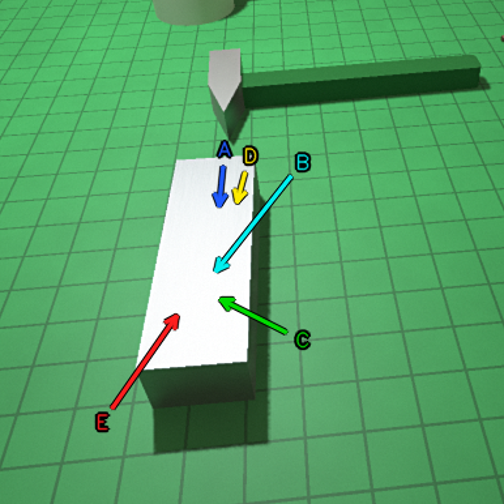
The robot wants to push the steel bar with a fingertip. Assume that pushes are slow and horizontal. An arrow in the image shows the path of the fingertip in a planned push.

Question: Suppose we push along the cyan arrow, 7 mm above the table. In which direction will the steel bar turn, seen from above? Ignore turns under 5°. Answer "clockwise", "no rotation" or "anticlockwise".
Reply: anticlockwise
